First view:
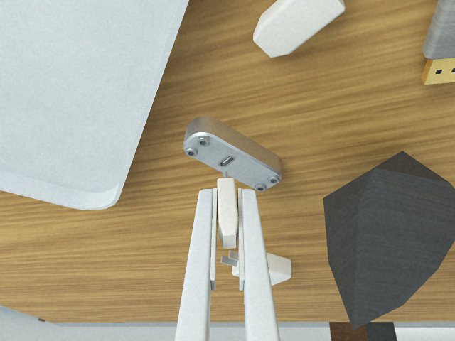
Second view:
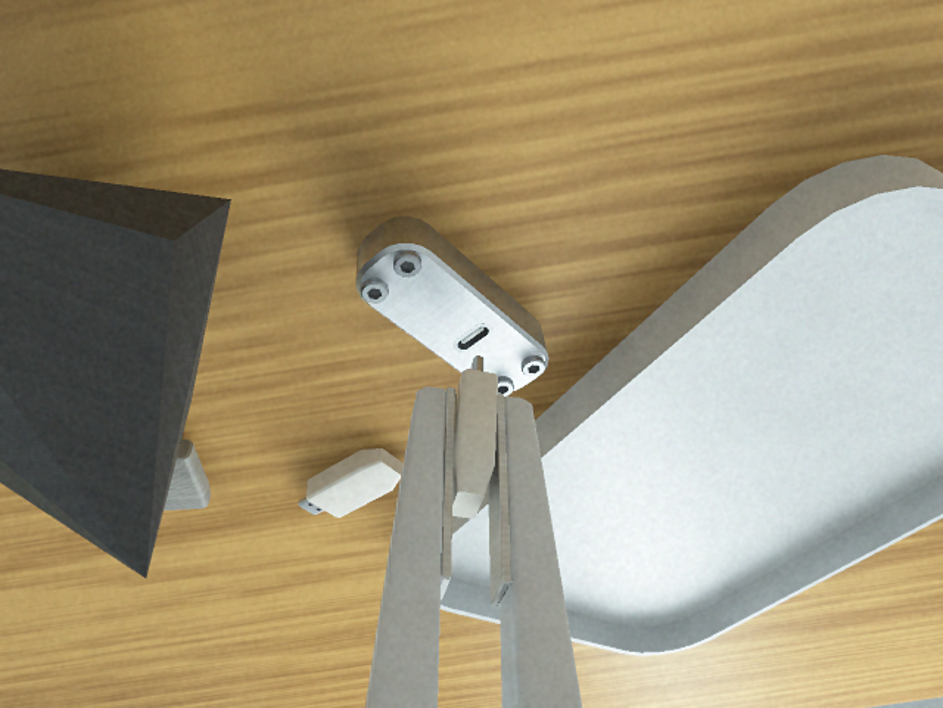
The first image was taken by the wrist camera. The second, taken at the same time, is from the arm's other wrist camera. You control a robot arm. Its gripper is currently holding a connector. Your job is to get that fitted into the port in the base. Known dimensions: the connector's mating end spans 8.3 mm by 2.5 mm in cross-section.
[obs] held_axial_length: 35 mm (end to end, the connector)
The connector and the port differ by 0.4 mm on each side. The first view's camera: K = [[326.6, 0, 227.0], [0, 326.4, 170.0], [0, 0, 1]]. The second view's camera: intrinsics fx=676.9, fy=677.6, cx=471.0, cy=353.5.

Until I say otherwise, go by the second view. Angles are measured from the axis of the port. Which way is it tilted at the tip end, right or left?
right

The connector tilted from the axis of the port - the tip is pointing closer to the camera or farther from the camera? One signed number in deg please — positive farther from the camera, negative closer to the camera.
-4

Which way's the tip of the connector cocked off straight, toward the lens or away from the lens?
Toward

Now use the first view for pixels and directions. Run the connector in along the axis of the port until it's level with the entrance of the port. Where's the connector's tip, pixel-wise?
(226, 161)

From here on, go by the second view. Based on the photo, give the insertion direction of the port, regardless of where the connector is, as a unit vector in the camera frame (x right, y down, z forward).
[-0.09, -0.69, 0.72]

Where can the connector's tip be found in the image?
(476, 366)

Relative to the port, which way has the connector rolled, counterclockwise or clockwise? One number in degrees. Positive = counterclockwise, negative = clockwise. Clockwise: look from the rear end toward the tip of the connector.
38

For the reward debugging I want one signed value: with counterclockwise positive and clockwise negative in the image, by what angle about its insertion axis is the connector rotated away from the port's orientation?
38°

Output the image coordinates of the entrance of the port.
(473, 338)

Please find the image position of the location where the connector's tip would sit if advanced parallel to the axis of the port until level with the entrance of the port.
(472, 338)

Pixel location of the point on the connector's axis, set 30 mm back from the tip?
(468, 482)

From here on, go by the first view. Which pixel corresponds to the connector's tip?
(225, 177)

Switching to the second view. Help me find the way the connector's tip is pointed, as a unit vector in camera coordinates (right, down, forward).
[0.06, -0.75, 0.66]

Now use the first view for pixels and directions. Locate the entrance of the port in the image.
(226, 161)
